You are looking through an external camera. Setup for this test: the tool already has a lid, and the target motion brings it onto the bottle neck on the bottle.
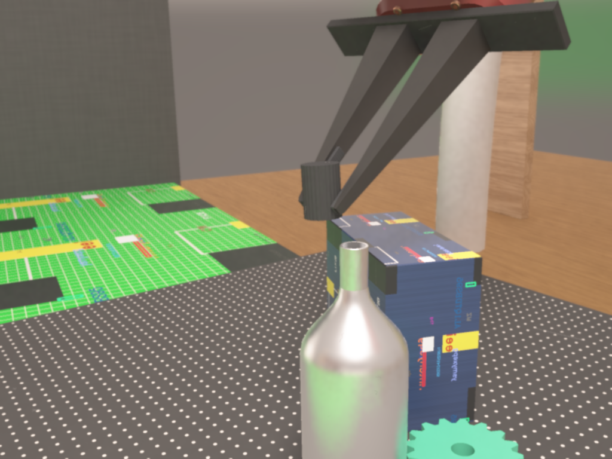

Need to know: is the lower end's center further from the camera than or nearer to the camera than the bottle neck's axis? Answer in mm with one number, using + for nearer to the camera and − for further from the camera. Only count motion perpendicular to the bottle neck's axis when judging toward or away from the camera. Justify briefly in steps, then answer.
Lower end at (323, 217), bottle neck at (354, 245)
Gap along the axis ≈ 2.0 mm
Pushed straight on, it lands at (323, 221)
Its miss has a component of 23.9 px further from the camera
Scale that way ≈ 0.62 px/mm
Offset = 23.9 / 0.62 = 38.5 mm
Answer: -38.5

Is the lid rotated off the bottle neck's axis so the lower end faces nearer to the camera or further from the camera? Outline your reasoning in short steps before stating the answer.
If it were straight, the lid would be seen about 77° from end-on
It's seen about 79° from end-on
Its back end leans 79 - 77 = 2° further from the camera, so its lower end points nearer to the camera
Answer: Nearer

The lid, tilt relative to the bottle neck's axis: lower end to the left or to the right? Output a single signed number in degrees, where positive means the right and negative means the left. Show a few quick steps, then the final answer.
Lower end at (323, 217)
20 mm back along its center line: (320, 172)
If it were straight, that would be at (322, 172)
The difference has a component of 2.1 px to the left
At about 2.29 px/mm, that's 2.1 / 2.29 = 0.9 mm
Its back end leans asin(0.9 / 20) = 3° that way, so its lower end points to the right
Answer: 3

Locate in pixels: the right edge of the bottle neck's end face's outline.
(368, 245)

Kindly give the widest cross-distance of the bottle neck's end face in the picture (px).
29 px

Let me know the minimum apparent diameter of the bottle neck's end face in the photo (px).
8 px

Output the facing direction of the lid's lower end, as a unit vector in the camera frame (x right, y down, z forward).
[0.06, 0.98, 0.21]
